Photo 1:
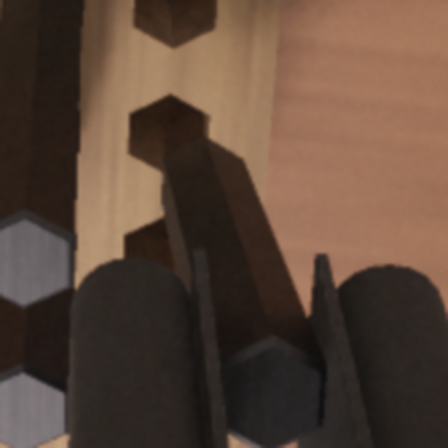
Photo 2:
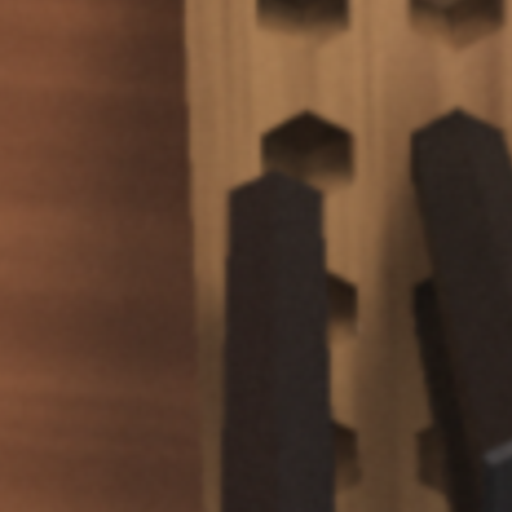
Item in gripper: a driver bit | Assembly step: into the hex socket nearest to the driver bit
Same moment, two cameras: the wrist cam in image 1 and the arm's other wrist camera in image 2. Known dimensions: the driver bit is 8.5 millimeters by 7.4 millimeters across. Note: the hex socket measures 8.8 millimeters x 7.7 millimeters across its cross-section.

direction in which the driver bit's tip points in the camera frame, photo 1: [0.00, -0.28, 0.96]
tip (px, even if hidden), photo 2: (276, 208)
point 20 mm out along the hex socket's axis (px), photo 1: (174, 242)
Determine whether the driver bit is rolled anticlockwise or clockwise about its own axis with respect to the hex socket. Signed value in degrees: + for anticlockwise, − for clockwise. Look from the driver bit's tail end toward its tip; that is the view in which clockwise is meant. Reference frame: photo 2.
0
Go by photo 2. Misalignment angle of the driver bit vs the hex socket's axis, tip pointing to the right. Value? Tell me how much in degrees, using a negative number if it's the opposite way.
2
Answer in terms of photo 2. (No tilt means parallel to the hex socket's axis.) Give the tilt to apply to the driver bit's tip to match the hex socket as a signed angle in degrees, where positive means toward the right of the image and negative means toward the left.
-2°
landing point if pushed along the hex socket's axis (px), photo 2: (273, 160)
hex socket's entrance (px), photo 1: (168, 134)
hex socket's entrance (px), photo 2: (307, 159)
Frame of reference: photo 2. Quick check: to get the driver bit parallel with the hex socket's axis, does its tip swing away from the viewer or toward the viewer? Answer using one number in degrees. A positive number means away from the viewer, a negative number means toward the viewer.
14
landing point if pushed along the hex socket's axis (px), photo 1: (198, 135)
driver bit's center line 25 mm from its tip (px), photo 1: (226, 258)
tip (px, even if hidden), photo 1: (201, 179)
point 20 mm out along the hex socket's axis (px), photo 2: (319, 279)
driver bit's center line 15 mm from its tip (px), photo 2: (277, 349)
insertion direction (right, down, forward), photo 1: [0.04, -0.51, 0.86]
